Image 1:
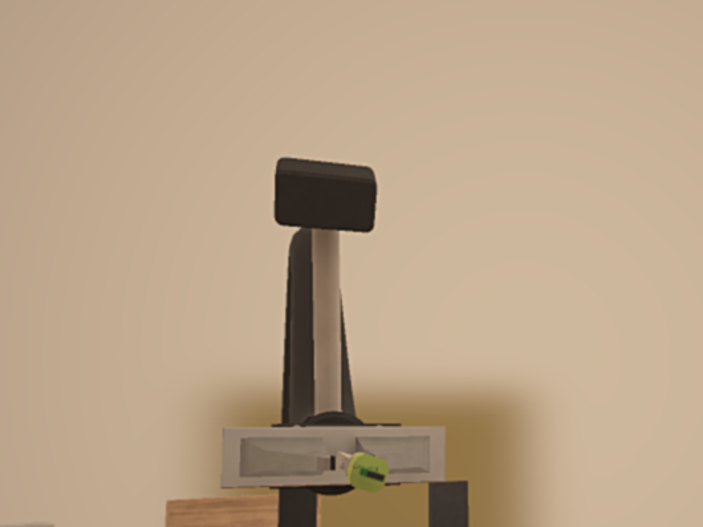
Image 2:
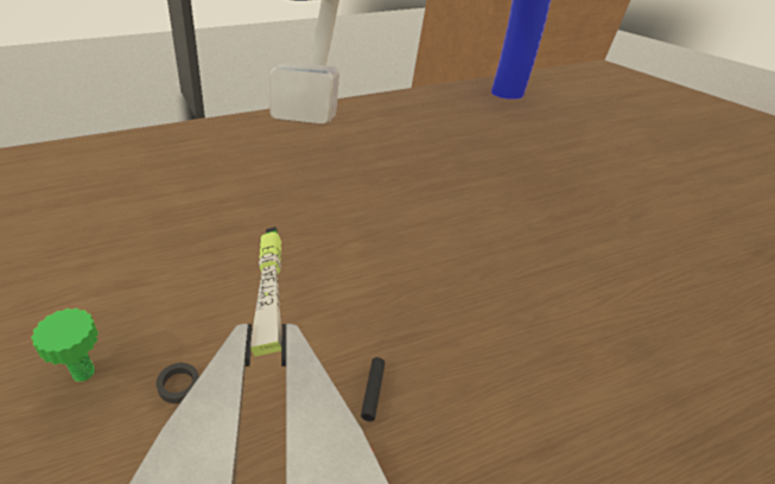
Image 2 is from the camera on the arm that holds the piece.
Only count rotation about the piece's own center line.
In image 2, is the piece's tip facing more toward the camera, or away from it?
Away

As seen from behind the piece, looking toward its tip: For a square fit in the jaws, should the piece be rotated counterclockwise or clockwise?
Clockwise
